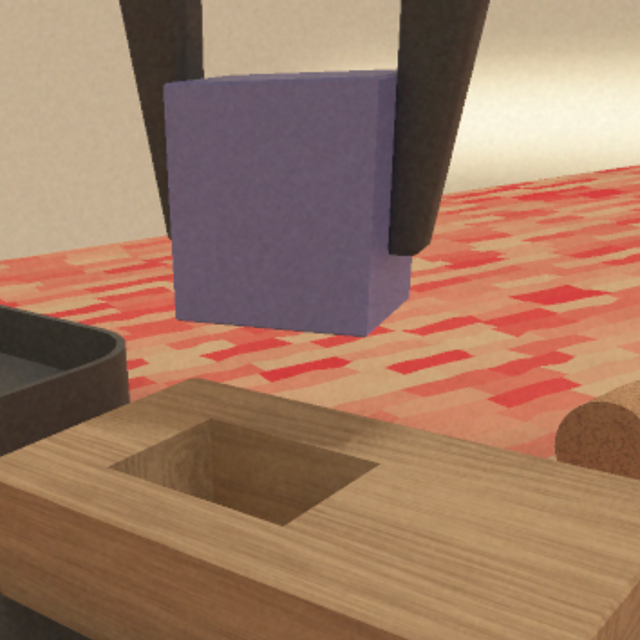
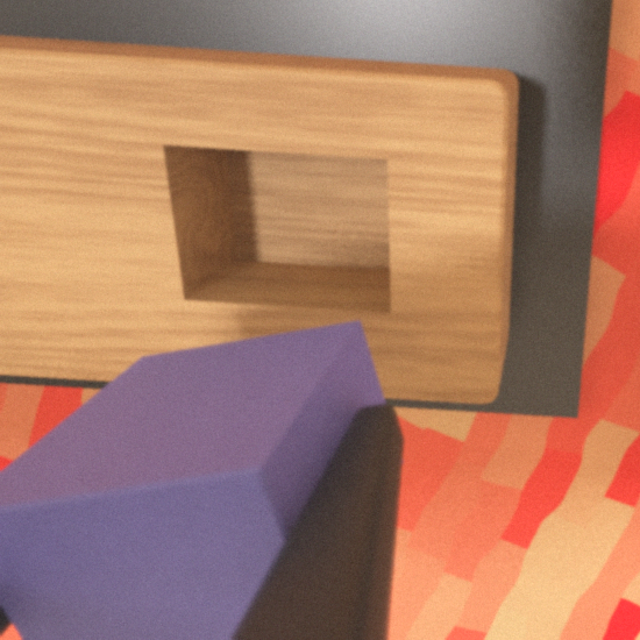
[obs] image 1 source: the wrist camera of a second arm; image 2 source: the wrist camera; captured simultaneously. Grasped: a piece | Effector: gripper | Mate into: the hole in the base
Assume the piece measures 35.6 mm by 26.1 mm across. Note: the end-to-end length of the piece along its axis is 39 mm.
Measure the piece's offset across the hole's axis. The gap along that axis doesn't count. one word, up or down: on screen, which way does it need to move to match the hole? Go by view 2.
up

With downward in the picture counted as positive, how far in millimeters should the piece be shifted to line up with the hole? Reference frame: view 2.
-23.5 mm

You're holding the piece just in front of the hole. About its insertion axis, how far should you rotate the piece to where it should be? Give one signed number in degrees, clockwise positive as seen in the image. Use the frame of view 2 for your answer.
+14°

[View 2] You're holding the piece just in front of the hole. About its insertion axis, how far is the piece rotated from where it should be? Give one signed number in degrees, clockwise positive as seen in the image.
-14°

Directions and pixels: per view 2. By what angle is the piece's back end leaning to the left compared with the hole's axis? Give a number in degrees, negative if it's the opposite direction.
0

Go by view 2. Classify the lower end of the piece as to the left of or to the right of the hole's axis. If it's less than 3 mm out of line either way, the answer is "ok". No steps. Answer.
right

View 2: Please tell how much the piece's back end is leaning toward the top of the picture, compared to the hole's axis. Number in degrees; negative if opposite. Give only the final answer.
0
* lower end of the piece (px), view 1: (294, 310)
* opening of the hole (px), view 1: (242, 465)
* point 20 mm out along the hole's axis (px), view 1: (239, 354)
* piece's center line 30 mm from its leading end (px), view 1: (295, 134)
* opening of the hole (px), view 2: (281, 232)
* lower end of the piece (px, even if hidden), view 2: (277, 409)
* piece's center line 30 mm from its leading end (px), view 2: (186, 534)
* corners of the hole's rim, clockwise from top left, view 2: (162, 144), (387, 159), (391, 313), (184, 300)
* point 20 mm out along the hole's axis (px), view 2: (233, 270)
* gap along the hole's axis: 21.3 mm
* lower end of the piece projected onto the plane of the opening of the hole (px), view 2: (319, 351)
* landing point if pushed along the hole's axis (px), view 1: (293, 419)
